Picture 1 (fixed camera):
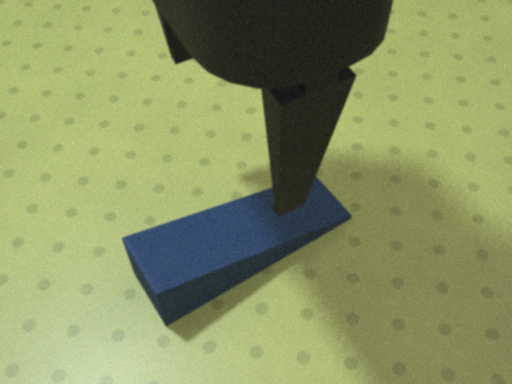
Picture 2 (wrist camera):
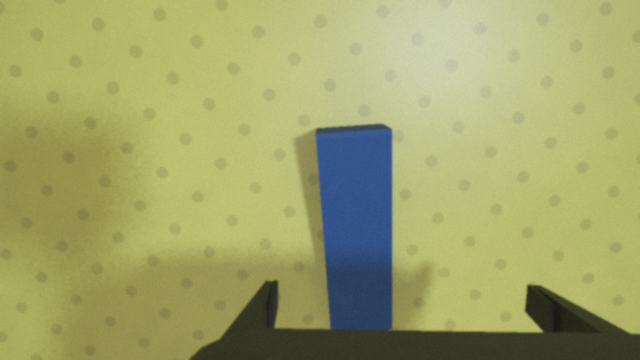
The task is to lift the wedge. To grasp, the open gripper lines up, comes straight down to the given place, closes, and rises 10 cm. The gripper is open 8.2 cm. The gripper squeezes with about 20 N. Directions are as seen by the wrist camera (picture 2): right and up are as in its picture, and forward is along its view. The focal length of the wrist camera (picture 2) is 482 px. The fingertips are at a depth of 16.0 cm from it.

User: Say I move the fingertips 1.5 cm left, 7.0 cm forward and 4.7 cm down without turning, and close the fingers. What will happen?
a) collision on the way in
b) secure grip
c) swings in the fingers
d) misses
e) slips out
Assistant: d

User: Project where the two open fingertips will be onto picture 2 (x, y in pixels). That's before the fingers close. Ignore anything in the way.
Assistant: (259, 357) and (431, 359)

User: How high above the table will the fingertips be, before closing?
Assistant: 1.2 cm
